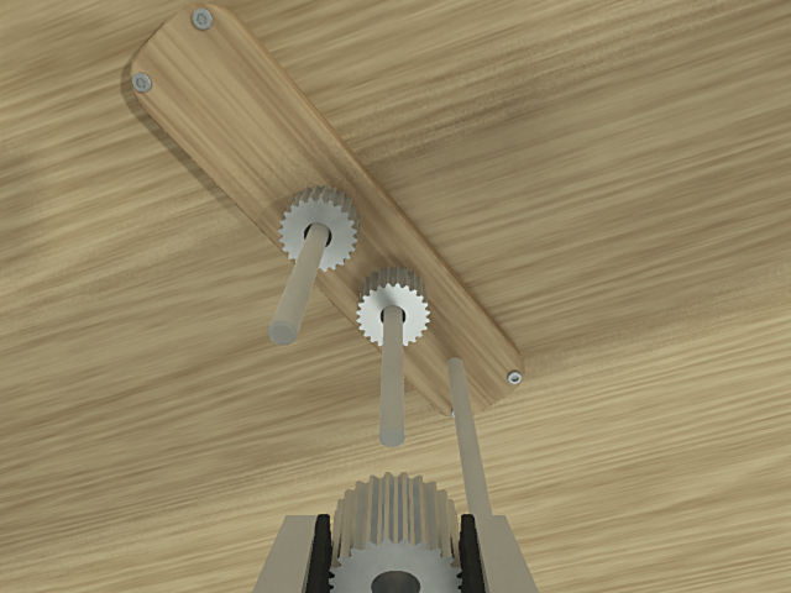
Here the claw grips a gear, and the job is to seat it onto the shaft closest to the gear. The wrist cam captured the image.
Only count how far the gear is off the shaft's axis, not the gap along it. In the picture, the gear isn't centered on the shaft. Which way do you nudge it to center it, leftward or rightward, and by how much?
Leftward, 0.8 mm
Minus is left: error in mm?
0.8 mm
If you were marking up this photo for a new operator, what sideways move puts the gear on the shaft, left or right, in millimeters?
Left, 0.8 mm
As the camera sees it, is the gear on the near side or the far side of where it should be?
the far side
